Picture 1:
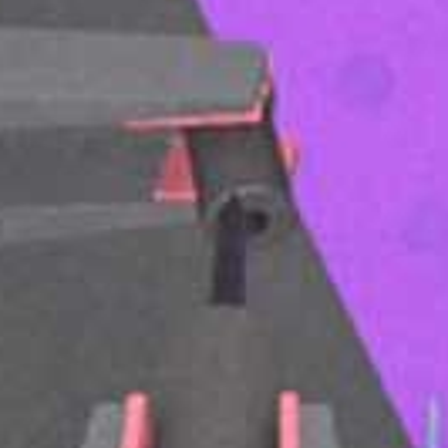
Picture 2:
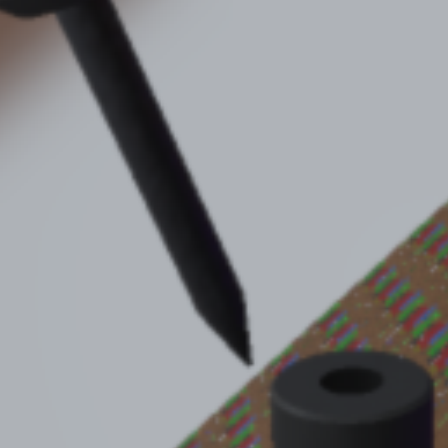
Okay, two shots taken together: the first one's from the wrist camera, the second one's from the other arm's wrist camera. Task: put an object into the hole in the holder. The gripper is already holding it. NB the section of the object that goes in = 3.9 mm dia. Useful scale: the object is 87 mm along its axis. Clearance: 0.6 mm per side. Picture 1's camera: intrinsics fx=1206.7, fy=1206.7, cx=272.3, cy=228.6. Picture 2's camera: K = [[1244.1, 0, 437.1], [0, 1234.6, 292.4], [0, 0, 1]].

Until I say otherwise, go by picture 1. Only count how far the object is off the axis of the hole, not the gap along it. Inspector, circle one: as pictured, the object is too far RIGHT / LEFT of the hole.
Left
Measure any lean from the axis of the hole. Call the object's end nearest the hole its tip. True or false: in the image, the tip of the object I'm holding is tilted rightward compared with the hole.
True
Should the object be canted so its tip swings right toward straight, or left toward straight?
Left
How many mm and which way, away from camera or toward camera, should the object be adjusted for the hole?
8 mm away from the camera.
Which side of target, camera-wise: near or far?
Near.
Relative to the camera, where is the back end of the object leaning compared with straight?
Toward the camera
